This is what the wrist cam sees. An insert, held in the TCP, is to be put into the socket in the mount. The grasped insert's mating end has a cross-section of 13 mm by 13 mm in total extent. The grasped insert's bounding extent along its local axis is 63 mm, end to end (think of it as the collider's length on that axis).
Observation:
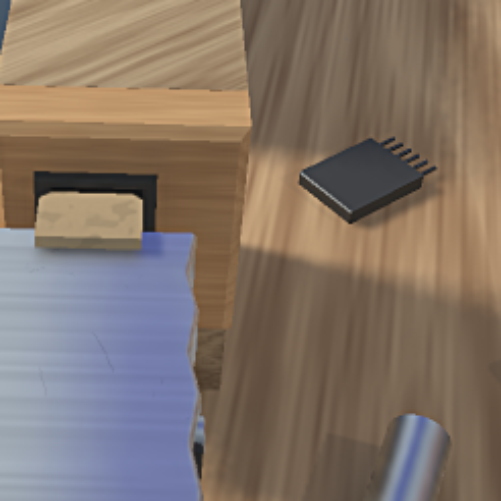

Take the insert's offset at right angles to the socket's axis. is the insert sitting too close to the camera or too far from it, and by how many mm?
too close to the camera, 10.9 mm
